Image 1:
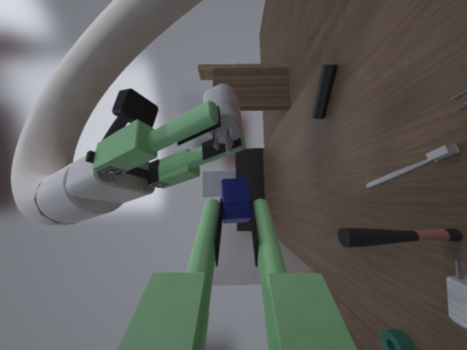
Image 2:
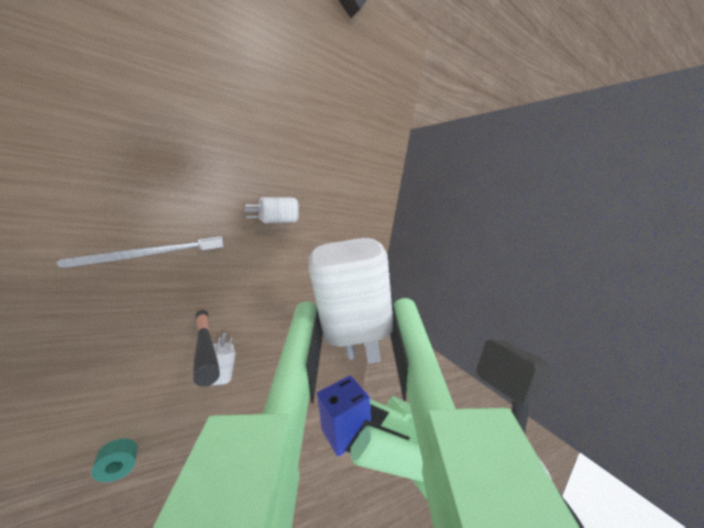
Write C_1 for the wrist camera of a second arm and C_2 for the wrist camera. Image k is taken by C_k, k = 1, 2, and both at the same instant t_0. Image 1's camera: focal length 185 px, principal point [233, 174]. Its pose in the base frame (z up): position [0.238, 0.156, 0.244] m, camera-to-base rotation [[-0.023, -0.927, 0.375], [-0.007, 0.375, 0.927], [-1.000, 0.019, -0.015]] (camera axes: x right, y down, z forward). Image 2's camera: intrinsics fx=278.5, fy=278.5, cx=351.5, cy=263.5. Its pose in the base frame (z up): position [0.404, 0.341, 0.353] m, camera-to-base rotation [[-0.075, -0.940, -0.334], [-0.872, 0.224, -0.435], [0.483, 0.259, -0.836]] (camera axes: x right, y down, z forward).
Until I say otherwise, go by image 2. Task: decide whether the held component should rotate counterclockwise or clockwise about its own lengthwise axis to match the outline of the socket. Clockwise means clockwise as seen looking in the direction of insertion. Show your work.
Across its tip, its midline runs from [346, 357] to [377, 352]
Matched to the socket, that would run from [348, 362] to [374, 347]
So it's rolled about 27° clockwise
Answer: counterclockwise
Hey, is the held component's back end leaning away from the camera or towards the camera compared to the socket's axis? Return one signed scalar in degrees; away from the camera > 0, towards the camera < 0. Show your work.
If it were straight, the held component would be seen about 49° from end-on
It's seen about 46° from end-on
Its back end leans 49 - 46 = 3° towards the camera, so its tip points away from the camera
Answer: -3
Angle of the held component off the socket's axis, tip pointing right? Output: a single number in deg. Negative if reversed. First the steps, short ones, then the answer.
Tip at [362, 354]
50 mm back along its center line: [348, 268]
If it were straight, that would be at [358, 265]
The difference has a component of 10.1 px left
At about 2.27 px/mm, that's 10.1 / 2.27 = 4.4 mm
Its back end leans asin(4.4 / 50) = 5° that way, so its tip points right
Answer: 5
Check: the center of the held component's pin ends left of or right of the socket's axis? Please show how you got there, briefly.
Tip at [362, 354], socket at [342, 394]
Gap along the axis ≈ 25.1 mm
Pushed straight in, it lands at [363, 391]
Its miss has a component of 20.9 px right
Scale that way ≈ 1.83 px/mm
Offset = 20.9 / 1.83 = 11.4 mm
Answer: right
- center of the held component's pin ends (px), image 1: [226, 149]
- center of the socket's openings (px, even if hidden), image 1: [233, 183]
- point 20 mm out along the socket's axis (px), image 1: [231, 160]
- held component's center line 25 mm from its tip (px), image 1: [224, 125]
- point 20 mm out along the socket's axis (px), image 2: [340, 365]
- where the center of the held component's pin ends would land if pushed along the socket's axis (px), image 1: [228, 178]
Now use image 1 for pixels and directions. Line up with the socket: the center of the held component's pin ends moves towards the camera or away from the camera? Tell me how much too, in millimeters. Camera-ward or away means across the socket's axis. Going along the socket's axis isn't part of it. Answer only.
10.8 mm away
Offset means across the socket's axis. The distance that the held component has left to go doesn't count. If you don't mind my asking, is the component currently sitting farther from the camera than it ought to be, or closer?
closer
